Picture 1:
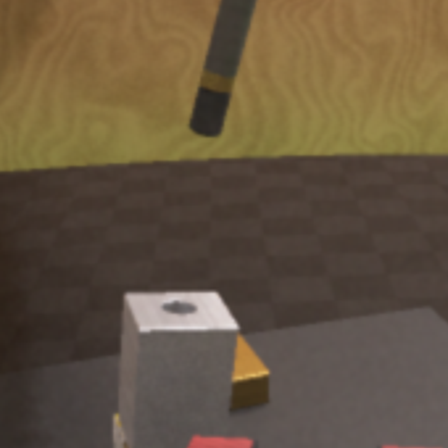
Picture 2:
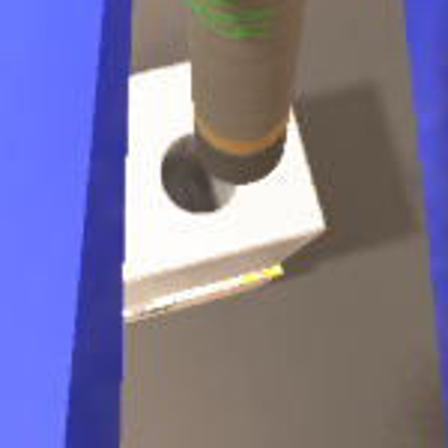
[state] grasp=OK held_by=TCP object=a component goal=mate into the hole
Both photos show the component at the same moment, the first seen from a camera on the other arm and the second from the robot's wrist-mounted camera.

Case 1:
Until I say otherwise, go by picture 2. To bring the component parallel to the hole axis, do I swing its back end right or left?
Right
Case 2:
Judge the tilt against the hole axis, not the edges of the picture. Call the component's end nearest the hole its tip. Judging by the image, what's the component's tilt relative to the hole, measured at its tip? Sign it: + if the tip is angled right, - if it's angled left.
8°
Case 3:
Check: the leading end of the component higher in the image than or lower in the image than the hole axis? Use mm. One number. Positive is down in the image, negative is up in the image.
6.0
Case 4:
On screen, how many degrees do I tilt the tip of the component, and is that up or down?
4°, up
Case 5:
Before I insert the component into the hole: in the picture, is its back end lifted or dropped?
Lifted
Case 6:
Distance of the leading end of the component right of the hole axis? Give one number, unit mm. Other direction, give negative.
-2.7
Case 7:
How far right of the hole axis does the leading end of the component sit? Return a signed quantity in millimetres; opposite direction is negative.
-2.7
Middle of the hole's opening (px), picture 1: (179, 306)
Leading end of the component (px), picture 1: (204, 132)
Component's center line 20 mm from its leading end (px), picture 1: (220, 71)
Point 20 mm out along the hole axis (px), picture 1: (184, 248)
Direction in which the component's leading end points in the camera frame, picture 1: [-0.27, 0.82, 0.50]
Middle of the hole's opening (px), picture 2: (200, 172)
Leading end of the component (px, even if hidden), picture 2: (240, 140)
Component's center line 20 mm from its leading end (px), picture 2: (242, 90)
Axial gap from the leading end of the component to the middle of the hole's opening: 56.3 mm
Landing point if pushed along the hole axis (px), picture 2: (182, 214)
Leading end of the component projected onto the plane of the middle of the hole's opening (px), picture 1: (188, 300)
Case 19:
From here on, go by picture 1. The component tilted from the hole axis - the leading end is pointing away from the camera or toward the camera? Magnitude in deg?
Away, 4 degrees
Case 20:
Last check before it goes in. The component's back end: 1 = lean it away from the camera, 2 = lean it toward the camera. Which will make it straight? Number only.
1
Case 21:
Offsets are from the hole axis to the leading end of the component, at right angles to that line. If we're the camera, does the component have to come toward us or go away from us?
toward us
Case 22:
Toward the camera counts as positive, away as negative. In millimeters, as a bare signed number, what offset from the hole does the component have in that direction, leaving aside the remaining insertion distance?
-5.9
